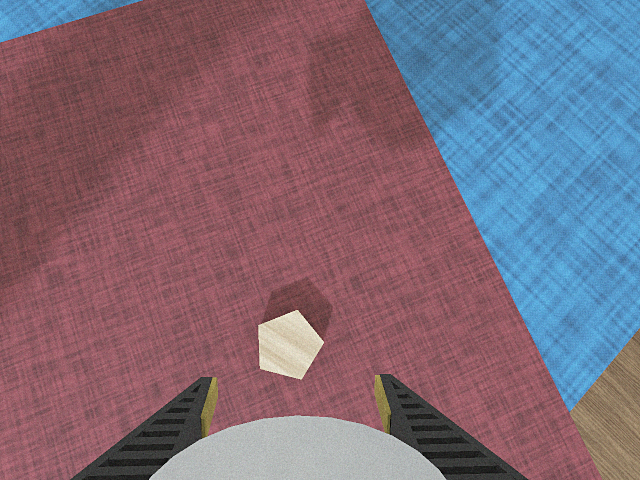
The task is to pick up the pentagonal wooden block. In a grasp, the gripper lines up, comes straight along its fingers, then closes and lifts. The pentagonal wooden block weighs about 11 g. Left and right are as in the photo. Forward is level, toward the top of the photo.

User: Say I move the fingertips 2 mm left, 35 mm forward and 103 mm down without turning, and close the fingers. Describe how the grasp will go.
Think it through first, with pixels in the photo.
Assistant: Open fingertips: (246, 312) and (341, 312)
Their height above the table: 19 mm
Way in: clear.
The fingers overlap it by 2 mm from their tips.
They meet a corner or a slope.
That's too steep for friction to hold.
Answer: It slips out as the fingers close.

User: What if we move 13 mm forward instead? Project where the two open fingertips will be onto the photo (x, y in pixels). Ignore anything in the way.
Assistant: (219, 348) and (373, 346)
